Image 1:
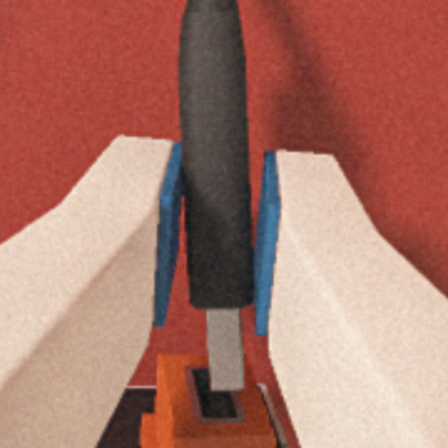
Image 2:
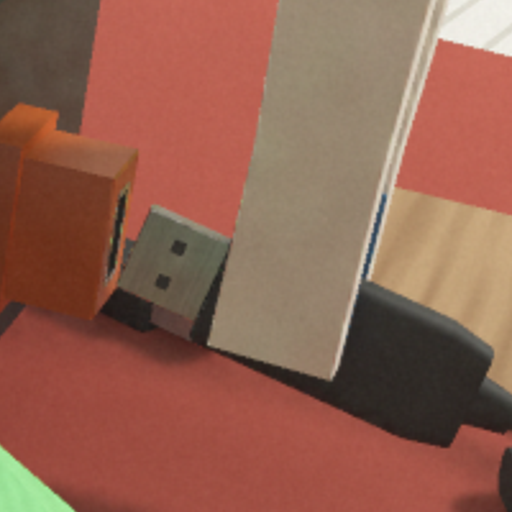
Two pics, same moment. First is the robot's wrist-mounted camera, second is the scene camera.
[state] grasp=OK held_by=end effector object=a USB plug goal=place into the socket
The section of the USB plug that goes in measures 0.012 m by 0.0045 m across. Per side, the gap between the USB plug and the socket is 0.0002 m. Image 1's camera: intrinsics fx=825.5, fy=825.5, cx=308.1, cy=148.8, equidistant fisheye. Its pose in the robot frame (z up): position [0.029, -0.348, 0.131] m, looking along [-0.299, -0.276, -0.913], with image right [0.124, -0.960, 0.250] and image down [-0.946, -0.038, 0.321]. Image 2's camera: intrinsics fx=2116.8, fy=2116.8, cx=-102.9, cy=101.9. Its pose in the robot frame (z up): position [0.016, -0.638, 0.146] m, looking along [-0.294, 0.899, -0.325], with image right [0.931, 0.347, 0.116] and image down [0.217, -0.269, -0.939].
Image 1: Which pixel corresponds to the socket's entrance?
(213, 392)
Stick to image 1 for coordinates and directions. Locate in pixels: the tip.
(228, 375)
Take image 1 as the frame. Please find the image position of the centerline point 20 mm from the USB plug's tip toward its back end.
(220, 236)
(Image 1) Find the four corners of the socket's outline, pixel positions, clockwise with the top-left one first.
(190, 369), (223, 368), (237, 418), (202, 419)
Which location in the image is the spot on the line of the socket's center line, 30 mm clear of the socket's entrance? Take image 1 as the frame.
(231, 196)
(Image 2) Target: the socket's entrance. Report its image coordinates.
(116, 234)
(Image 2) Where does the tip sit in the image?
(133, 244)
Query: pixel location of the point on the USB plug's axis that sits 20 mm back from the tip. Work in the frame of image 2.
(268, 305)
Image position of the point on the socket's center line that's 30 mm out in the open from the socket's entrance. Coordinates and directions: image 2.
(330, 286)
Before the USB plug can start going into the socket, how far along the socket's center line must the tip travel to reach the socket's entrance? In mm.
3.0 mm
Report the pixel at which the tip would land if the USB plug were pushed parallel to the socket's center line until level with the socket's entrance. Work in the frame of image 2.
(113, 239)
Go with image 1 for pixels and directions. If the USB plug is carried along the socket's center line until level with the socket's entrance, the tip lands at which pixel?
(226, 392)
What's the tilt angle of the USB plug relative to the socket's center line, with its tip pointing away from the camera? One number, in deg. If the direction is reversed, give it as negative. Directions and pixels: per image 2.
-10
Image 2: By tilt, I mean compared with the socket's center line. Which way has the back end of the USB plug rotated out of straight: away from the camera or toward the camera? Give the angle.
Away from the camera, 10°
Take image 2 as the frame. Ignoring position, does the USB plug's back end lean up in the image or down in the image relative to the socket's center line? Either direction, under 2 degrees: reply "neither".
Down
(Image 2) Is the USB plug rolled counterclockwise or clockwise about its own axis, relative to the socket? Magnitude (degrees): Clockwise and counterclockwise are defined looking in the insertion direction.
11 degrees clockwise
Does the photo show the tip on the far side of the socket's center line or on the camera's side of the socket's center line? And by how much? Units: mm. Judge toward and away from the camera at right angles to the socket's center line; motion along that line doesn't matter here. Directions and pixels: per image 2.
1.7 mm to the camera's side
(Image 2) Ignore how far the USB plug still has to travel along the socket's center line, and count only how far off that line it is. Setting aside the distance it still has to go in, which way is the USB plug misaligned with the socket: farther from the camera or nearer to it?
Nearer
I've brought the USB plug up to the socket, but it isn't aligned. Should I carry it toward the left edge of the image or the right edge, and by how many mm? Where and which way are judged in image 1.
The left edge, 1.8 mm
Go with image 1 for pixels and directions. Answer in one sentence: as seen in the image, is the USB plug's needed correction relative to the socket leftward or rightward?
Its needed correction is leftward.
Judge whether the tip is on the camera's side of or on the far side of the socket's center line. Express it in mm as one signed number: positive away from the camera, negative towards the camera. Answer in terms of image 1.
0.4
